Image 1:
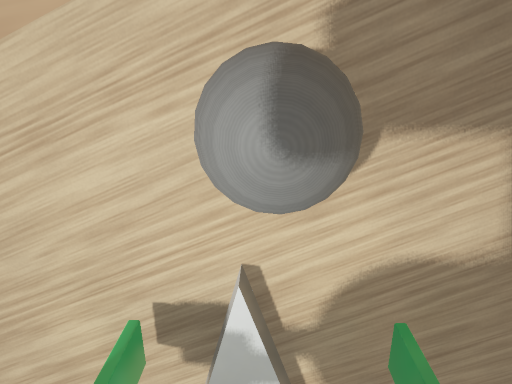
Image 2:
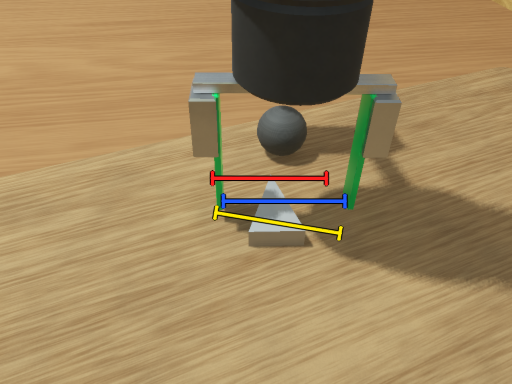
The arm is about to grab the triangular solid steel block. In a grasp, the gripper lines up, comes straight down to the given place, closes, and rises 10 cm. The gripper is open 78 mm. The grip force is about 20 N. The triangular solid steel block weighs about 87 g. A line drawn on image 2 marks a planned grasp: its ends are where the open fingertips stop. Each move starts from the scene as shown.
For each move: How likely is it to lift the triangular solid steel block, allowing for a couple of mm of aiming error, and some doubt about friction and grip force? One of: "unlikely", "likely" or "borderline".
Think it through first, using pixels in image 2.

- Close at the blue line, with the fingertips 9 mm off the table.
Open fingertips: (223, 201) and (344, 201)
Way in: clear.
The fingers overlap it by 3 mm from their tips.
Width at the pads: 18 mm
Once gripped, the pads press on it about 15° from head-on.
Weight: about 87 g
Center of mass: (274, 217), 12 mm horizontally from the middle of where it's gripped
The pads can hold that.
Answer: likely

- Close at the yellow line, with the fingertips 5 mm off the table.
Open fingertips: (215, 212) and (339, 233)
Way in: clear.
The fingers overlap it by 7 mm from their tips.
Width at the pads: 29 mm
Once gripped, the pads press on it about 15° from head-on.
Weight: about 87 g
Center of mass: (274, 217), 4 mm horizontally from the middle of where it's gripped
The pads can hold that.
Answer: likely
